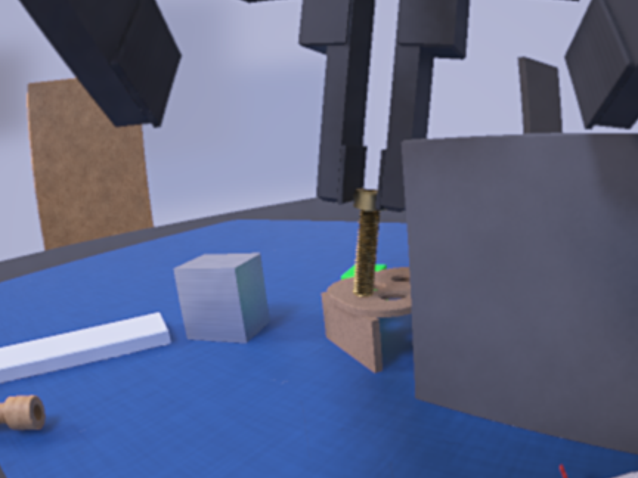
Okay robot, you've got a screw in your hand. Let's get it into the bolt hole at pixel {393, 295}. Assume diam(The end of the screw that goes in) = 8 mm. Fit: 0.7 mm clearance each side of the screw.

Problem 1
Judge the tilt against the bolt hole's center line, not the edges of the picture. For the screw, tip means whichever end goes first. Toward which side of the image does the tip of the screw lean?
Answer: Left

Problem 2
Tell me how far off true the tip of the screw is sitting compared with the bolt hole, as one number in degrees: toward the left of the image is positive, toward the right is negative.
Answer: 9°

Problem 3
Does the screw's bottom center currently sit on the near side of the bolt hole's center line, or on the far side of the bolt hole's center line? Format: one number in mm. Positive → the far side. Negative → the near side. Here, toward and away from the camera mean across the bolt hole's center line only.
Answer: 2

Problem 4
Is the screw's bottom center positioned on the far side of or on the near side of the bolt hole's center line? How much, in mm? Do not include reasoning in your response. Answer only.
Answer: 2 mm to the far side

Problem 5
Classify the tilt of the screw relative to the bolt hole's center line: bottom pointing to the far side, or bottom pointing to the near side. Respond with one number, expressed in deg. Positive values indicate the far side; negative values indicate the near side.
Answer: 2
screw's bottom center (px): (363, 293)
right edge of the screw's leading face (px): (373, 294)
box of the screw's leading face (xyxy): [352, 290, 373, 297]
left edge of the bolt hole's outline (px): (380, 296)
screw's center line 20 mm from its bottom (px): (367, 242)
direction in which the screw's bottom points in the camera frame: [-0.08, 0.96, 0.27]

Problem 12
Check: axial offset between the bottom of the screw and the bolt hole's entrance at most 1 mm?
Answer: yes
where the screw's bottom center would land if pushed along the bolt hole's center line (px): (363, 295)
